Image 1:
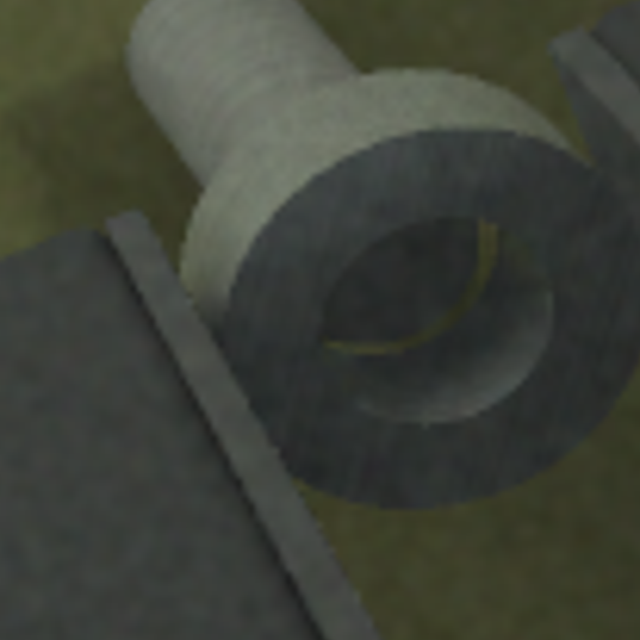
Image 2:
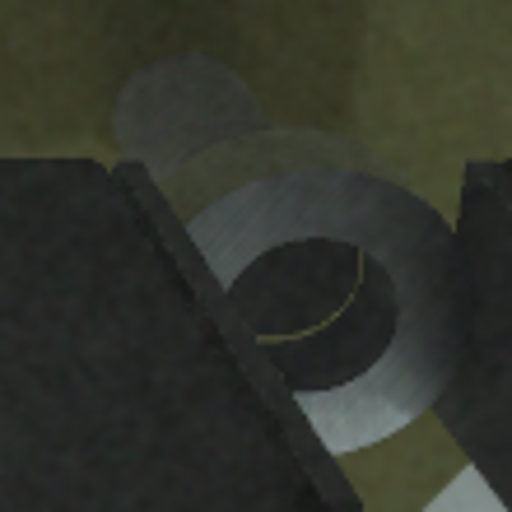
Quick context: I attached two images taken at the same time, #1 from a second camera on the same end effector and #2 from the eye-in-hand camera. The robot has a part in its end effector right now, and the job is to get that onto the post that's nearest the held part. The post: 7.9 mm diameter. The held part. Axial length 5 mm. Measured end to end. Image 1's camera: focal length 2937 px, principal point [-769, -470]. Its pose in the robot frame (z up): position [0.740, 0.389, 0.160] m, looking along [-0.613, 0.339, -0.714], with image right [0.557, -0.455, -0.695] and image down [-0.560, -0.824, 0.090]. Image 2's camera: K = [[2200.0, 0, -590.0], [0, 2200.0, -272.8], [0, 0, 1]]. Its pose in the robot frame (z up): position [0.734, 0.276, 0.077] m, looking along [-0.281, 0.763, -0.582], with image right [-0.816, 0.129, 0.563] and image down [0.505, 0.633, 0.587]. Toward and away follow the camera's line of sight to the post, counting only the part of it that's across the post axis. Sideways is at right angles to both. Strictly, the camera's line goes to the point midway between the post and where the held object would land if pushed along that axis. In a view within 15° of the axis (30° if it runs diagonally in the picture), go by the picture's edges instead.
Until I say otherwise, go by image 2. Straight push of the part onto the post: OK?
Yes. It's lined up and straight, so push it straight on.
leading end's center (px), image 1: [384, 255]
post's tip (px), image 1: [376, 253]
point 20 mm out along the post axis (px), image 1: [631, 582]
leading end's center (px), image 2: [277, 267]
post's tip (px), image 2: [281, 267]
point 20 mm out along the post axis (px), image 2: [439, 509]
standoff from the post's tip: 0.1 mm
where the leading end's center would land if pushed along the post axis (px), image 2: [276, 265]
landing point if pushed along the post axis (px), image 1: [383, 253]
